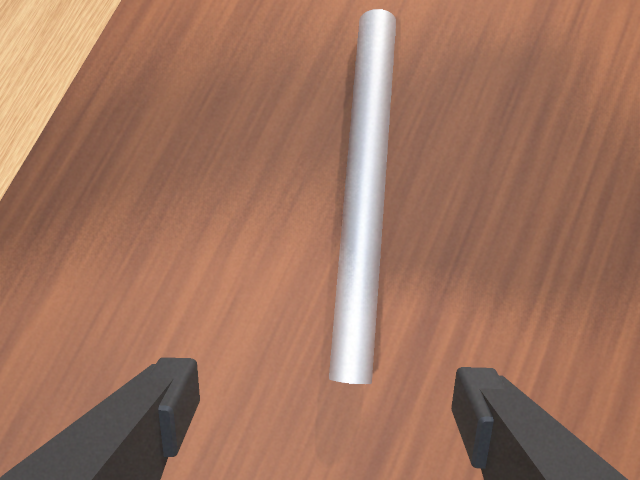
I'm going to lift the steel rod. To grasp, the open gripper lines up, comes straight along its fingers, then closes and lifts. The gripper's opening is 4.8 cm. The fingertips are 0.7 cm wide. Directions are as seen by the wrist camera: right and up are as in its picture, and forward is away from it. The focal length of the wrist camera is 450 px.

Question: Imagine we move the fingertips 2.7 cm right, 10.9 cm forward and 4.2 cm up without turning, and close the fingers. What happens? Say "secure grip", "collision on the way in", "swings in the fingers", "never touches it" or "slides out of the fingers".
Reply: secure grip

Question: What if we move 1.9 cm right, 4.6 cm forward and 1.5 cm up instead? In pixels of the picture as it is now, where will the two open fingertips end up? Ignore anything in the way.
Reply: (308, 281) and (473, 286)

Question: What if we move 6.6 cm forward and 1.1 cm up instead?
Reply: (251, 286) and (394, 290)
